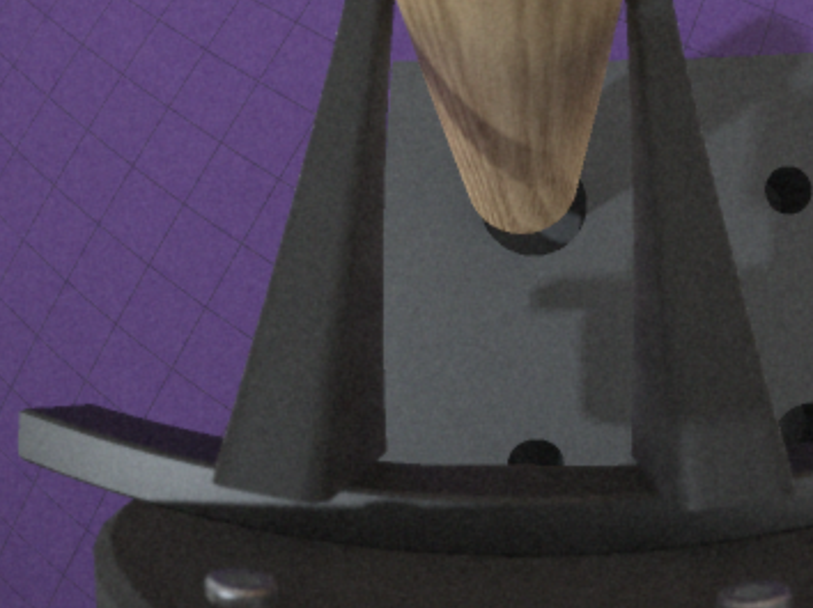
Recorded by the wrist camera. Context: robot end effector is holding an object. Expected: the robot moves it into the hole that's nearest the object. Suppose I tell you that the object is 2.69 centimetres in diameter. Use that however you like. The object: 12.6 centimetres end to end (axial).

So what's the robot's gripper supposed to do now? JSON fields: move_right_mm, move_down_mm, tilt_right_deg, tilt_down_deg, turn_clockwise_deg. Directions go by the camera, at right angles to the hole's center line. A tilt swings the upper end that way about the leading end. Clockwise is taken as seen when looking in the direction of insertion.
{"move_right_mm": 3.0, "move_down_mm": 3.3, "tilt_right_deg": 0, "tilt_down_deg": 3, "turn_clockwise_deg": 0}

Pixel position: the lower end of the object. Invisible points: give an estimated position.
(522,180)

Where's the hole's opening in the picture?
(533,204)

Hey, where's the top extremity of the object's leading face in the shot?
(522,129)

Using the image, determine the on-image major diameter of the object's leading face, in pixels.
110

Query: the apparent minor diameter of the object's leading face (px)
103

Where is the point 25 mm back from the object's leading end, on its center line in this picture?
(520,152)

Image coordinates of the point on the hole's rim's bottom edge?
(533,256)

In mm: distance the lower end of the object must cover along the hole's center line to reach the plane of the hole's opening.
Unclear from nearly end-on: probably 11 to 31 mm. A look from the side would settle it.

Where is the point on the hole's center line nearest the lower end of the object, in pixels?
(534,193)

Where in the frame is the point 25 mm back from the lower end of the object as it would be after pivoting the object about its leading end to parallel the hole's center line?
(521,158)

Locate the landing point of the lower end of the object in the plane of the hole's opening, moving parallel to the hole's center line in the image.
(522,191)

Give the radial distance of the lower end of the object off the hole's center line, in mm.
4.5
